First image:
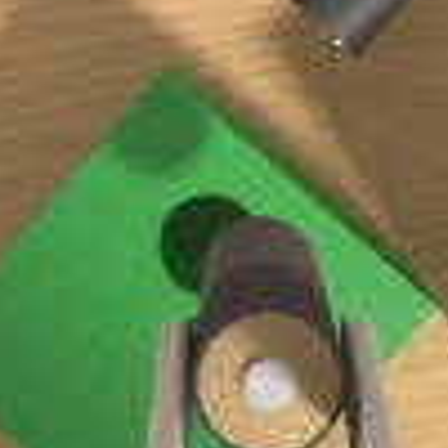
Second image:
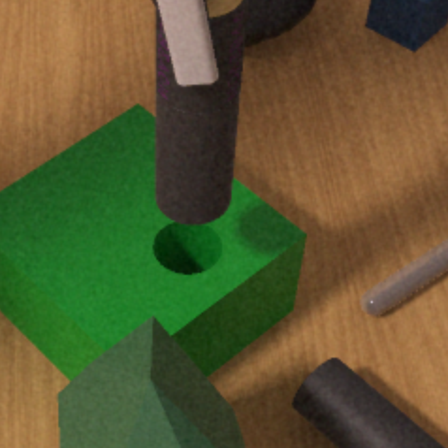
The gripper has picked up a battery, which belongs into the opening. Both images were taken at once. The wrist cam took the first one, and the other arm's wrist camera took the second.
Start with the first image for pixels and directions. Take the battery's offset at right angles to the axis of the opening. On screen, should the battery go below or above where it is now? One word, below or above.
below
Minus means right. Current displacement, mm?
-10.1 mm
